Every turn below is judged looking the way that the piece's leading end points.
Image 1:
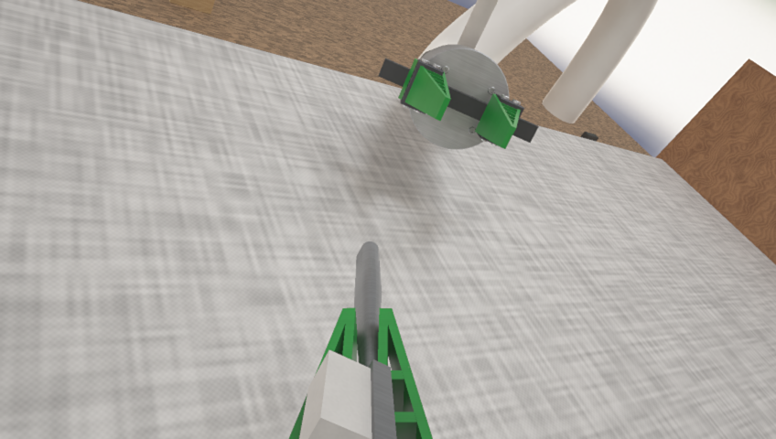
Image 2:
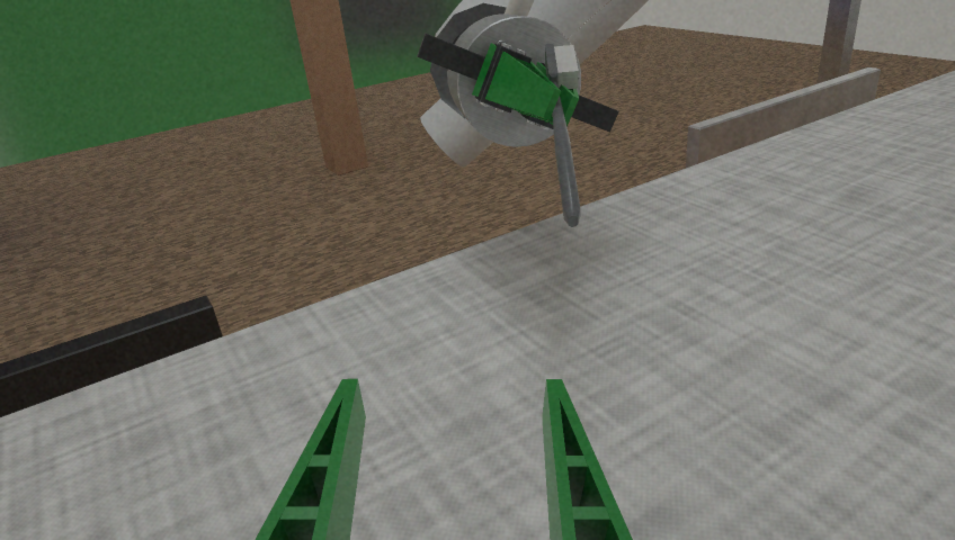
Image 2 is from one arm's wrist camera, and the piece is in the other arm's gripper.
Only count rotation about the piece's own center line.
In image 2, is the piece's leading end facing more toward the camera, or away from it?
Toward

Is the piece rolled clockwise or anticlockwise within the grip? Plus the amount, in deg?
28° clockwise

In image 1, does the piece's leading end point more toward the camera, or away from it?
Away

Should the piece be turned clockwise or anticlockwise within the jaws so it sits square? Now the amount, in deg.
28° anticlockwise
